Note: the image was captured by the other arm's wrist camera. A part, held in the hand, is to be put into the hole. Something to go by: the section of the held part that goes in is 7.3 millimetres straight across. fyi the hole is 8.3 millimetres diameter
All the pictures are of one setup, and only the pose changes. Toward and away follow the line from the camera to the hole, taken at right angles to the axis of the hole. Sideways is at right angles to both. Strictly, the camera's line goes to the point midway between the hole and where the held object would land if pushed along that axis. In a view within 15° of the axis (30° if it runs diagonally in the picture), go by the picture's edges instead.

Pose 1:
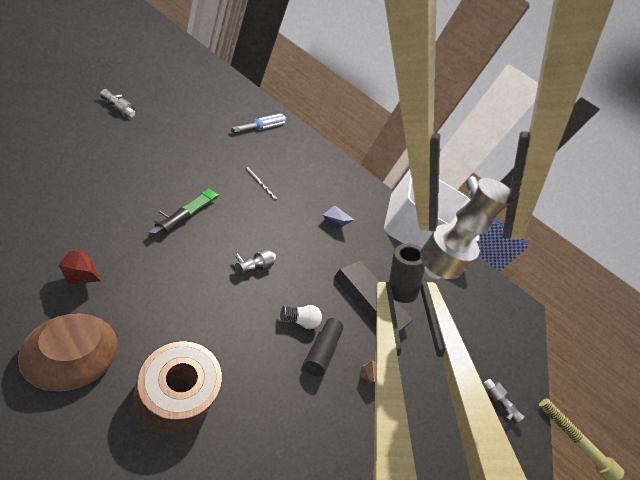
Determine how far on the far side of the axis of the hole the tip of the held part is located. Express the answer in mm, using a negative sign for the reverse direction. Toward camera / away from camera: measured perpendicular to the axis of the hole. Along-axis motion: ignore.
-7.9
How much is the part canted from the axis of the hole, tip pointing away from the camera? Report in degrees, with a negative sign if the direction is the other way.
0
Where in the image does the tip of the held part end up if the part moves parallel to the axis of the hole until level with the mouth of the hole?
(432, 273)

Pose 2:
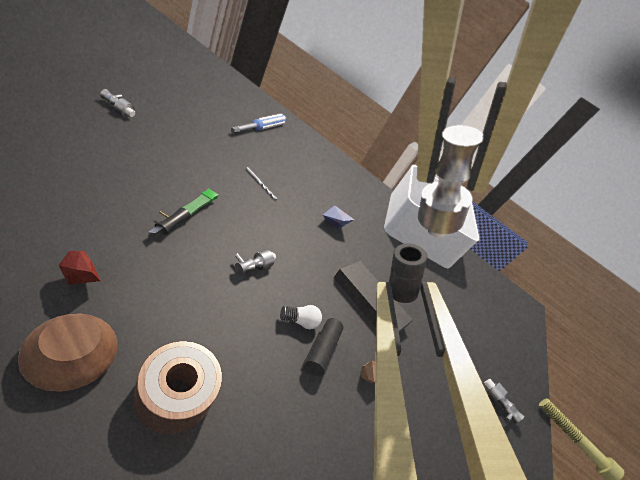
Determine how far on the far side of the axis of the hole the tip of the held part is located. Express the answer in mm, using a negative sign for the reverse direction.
+3.0
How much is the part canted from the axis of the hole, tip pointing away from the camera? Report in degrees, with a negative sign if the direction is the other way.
+5
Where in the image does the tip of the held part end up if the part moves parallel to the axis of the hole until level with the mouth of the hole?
(431, 253)

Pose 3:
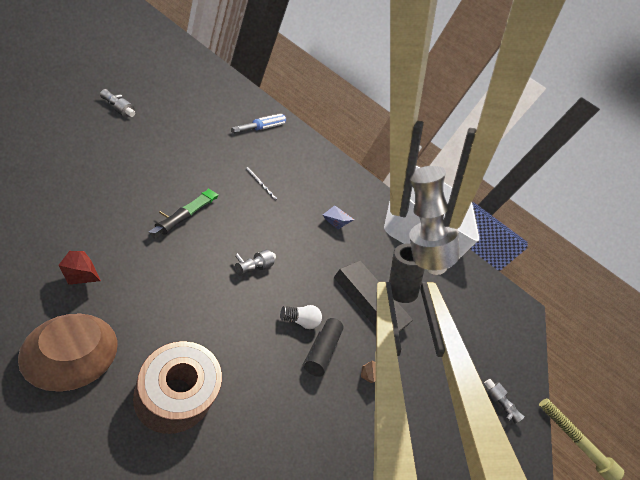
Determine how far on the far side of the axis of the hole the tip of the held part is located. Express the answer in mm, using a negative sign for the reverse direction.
-5.9
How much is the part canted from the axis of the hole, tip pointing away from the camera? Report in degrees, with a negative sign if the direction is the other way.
-1
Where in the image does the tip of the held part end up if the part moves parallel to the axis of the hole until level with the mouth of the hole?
(436, 270)

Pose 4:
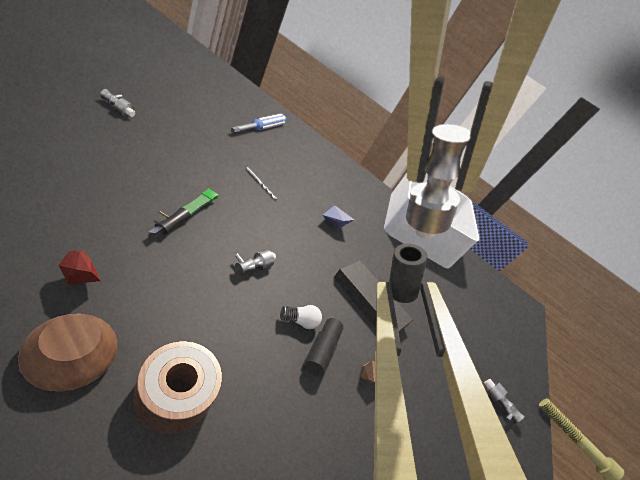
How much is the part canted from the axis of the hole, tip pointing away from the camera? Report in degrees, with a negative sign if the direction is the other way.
+1
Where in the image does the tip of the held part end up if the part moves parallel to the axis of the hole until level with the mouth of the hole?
(419, 254)

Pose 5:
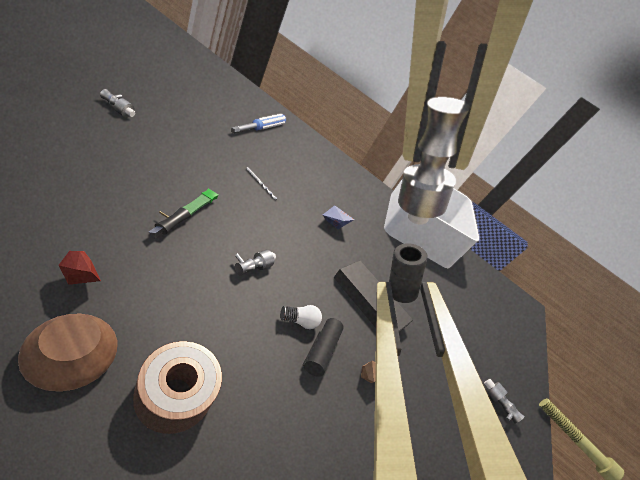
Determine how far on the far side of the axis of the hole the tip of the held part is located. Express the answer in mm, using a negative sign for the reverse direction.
-3.7
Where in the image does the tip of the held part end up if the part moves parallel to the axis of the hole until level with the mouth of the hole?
(409, 260)

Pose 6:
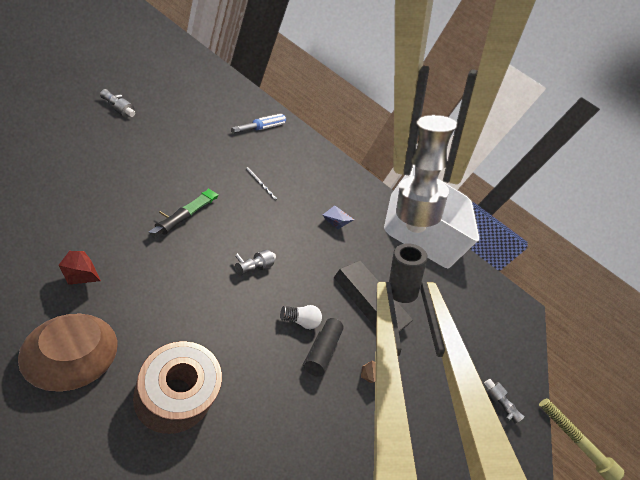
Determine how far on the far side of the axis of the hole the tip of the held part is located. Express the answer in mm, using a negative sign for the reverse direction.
0.0
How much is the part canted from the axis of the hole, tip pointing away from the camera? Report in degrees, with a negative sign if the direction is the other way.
0
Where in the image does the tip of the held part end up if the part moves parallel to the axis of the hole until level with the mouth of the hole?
(410, 253)

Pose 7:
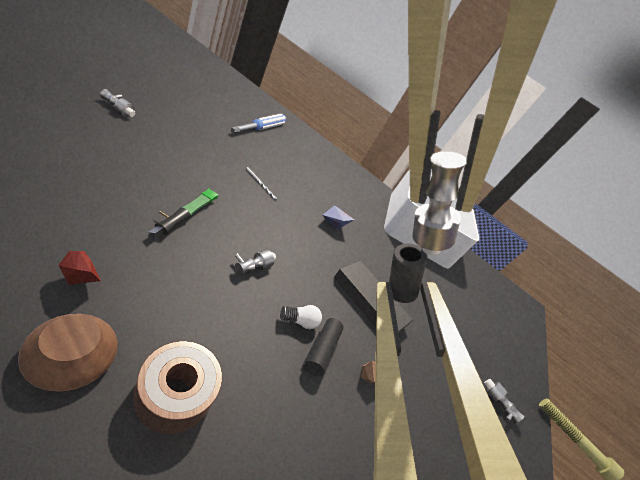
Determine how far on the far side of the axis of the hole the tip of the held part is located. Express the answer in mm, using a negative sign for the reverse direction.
+5.0
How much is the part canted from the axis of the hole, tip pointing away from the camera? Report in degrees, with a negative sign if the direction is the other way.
0
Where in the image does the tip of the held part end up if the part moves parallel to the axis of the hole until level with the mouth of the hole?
(431, 250)

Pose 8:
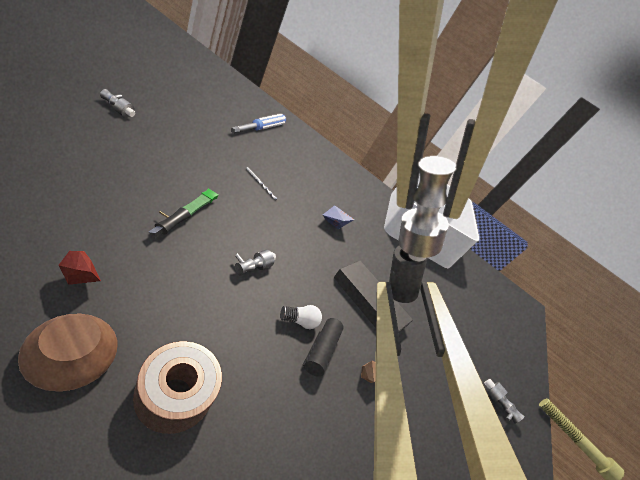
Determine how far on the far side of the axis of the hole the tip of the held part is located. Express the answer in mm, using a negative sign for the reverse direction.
-1.1
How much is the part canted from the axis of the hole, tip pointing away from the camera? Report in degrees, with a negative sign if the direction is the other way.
0
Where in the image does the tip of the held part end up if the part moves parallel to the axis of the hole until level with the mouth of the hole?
(417, 257)
